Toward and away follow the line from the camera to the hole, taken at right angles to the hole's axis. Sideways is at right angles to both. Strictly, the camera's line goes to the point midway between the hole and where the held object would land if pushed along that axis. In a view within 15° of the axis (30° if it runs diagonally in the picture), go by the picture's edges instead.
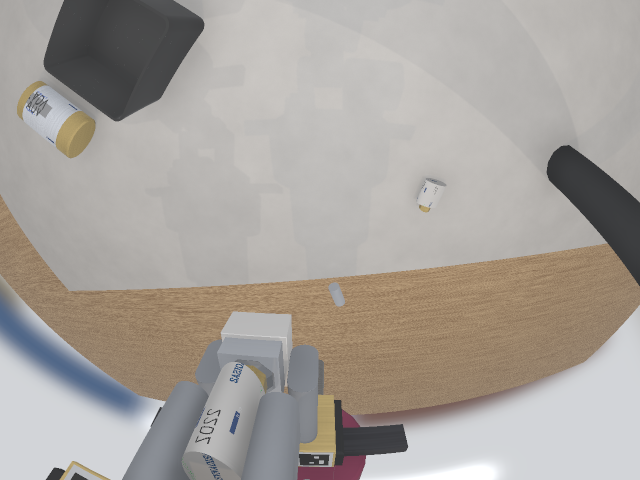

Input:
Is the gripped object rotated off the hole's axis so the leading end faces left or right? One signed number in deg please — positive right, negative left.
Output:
0.0
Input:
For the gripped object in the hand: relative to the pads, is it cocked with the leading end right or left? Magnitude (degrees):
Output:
Right, 0.2°
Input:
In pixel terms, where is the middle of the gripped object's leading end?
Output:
(248, 378)
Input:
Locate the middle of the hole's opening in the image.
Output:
(250, 378)
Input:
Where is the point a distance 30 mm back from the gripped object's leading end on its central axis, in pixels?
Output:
(222, 457)
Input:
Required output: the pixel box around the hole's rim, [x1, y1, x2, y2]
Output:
[228, 361, 272, 394]
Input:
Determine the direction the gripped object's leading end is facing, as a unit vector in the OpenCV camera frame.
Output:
[0.00, -0.27, 0.96]
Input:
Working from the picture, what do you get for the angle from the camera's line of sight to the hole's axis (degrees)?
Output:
45.0°
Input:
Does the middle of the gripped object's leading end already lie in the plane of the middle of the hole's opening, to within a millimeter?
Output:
Yes
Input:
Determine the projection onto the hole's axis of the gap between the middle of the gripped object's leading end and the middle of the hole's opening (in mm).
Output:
0.2 mm
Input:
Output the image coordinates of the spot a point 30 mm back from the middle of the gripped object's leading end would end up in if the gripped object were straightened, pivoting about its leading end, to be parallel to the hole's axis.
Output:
(223, 457)
